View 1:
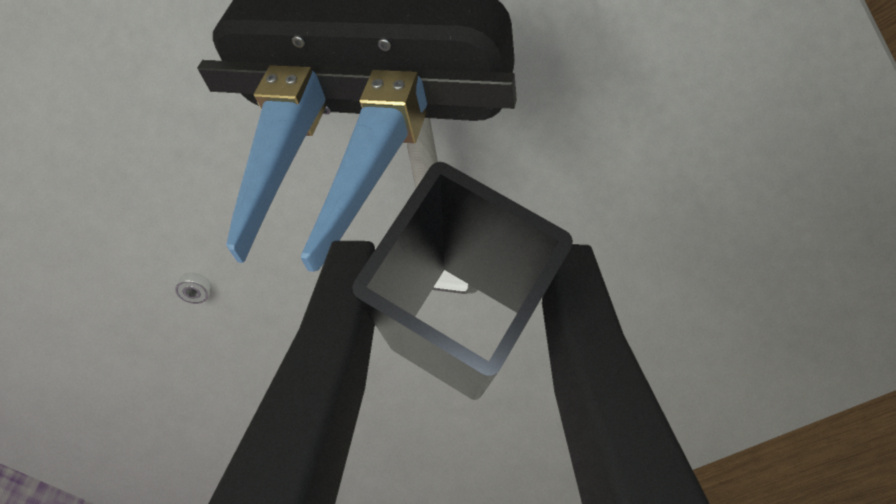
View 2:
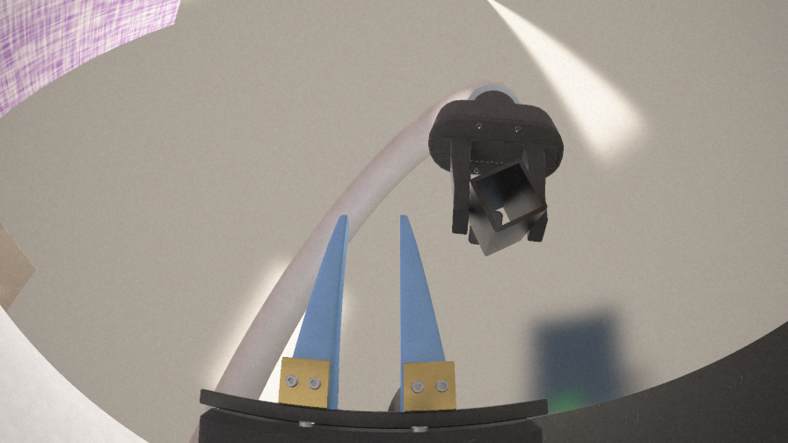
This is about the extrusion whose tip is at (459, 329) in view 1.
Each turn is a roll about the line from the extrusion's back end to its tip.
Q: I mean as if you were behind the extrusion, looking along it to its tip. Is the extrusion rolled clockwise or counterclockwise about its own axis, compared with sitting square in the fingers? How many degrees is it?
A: Clockwise, 30°

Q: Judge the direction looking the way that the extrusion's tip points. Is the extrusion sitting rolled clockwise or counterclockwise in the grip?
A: Clockwise
